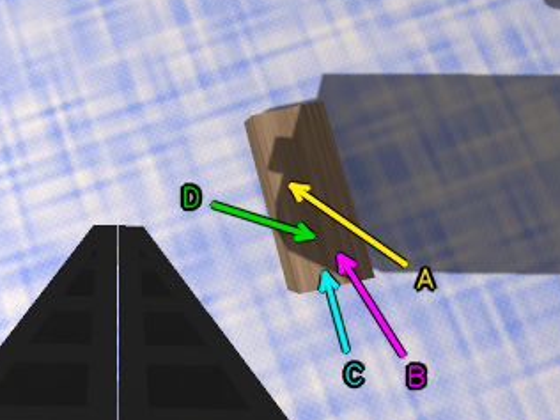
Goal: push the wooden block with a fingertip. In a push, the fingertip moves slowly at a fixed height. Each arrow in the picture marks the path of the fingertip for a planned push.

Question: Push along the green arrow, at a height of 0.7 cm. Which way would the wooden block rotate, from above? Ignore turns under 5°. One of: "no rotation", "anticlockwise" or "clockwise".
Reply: anticlockwise
